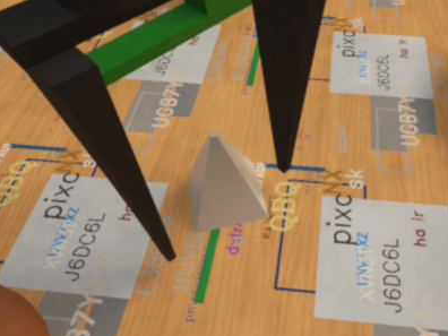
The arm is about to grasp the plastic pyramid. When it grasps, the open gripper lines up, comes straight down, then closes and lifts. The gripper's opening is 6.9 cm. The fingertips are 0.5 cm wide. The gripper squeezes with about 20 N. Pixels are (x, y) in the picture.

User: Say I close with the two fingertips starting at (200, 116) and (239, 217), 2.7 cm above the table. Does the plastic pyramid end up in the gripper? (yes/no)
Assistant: yes
